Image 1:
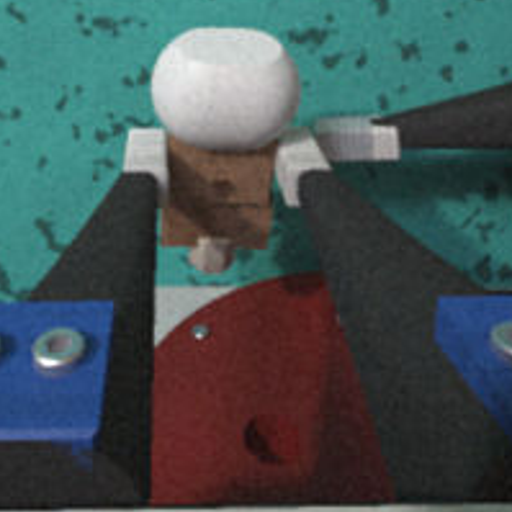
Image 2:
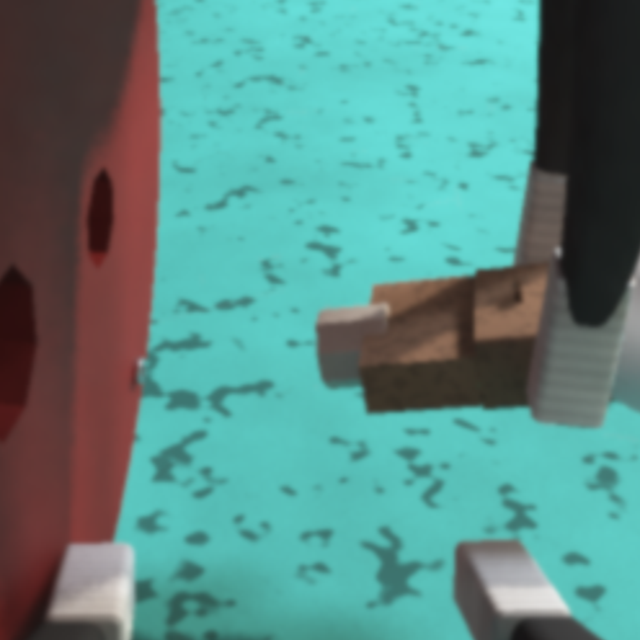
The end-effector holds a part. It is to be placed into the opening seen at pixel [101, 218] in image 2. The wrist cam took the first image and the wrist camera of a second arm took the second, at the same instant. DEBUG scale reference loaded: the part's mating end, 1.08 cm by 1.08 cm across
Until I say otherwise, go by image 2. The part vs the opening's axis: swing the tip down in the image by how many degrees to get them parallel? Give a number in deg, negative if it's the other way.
-10
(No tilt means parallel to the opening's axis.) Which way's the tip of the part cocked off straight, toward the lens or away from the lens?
Away
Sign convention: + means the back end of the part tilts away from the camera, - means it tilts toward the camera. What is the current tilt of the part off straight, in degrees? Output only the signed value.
-6
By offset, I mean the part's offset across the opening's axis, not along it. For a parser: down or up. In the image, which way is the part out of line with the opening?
down
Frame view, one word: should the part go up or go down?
up
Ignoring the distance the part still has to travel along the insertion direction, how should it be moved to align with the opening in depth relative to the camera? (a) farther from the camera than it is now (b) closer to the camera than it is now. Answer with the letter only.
b
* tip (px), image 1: [211, 256]
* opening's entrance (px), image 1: [272, 438]
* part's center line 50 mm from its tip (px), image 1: [226, 83]
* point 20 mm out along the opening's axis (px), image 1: [277, 361]
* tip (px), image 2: [322, 349]
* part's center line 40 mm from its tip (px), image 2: [612, 325]
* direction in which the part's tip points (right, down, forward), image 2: [-0.96, 0.09, 0.26]
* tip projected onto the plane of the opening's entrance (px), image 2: [131, 332]
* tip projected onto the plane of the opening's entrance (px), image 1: [207, 355]
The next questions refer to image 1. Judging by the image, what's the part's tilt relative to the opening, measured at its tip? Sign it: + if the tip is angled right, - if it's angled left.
-2°
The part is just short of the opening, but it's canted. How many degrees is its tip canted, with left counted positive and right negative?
+2°
